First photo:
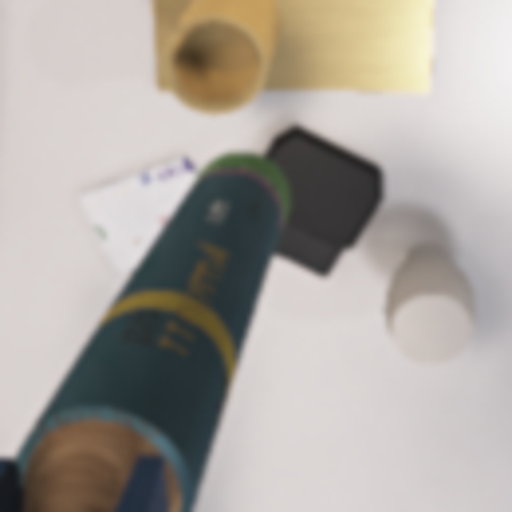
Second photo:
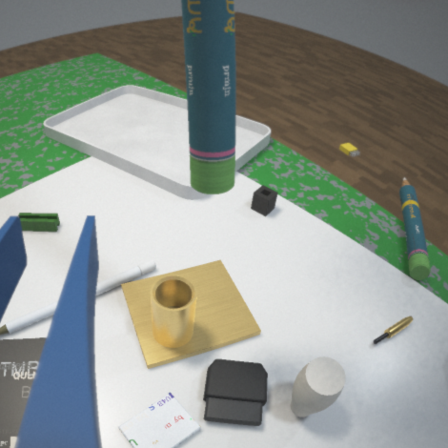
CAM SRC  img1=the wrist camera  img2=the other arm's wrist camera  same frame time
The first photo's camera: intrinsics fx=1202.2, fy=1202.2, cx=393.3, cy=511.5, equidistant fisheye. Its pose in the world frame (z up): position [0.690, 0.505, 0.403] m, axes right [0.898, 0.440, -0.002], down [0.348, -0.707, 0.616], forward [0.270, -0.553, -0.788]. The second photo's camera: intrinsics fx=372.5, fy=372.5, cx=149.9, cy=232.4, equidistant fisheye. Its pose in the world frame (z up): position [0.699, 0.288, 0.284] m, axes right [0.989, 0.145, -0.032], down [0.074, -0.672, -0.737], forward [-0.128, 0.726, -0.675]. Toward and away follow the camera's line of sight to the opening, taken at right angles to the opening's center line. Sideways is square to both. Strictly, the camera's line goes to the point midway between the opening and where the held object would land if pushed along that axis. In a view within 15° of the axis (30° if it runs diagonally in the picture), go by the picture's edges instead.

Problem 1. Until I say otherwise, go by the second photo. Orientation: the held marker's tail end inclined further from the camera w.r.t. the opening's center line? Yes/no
yes
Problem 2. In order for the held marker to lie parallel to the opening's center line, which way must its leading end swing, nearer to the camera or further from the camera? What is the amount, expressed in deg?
further, 8°
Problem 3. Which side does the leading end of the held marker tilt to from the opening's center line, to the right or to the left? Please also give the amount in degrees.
right, 4°
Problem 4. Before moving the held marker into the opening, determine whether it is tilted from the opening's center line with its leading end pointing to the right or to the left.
right
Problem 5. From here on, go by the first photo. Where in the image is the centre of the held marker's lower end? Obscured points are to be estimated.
(241,197)
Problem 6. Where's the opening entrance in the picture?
(214,66)
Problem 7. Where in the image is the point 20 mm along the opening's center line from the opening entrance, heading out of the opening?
(201,91)
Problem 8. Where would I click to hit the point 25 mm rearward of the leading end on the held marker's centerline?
(224,232)
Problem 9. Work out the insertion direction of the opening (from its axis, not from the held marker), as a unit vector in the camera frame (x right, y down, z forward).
[0.00, -0.62, 0.79]
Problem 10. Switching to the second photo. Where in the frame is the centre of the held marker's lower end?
(212,185)
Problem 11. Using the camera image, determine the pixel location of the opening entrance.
(173,291)
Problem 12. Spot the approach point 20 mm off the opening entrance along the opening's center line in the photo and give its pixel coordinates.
(174,267)
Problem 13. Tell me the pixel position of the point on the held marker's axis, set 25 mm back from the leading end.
(212,127)
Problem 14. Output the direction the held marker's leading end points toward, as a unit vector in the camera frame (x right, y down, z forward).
[0.08, 0.83, 0.55]
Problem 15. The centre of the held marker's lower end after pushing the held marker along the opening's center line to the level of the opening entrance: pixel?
(201,291)
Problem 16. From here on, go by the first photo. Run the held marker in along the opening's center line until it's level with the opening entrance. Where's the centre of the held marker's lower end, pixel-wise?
(275,84)
